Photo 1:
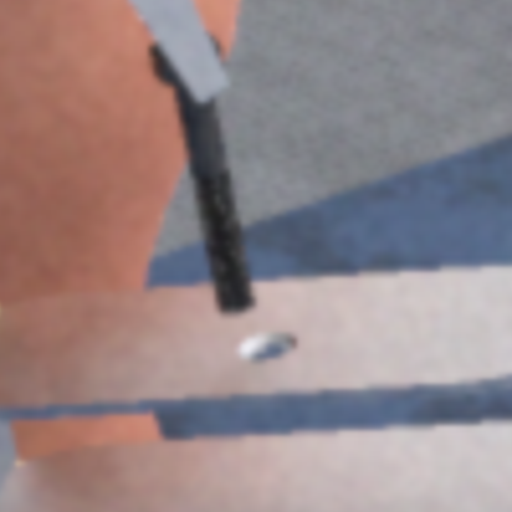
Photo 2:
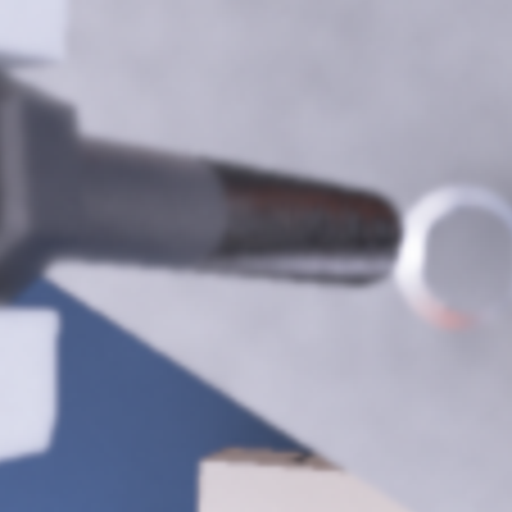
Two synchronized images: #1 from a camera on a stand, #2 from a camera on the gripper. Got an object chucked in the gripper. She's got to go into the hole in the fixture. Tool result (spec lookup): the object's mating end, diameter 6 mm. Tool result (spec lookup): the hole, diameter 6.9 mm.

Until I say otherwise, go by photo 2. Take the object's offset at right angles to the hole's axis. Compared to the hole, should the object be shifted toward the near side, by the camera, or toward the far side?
Toward the near side, 3.5 mm.

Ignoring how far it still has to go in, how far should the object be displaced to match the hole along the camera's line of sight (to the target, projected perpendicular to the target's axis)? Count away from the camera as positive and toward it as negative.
-3.5 mm
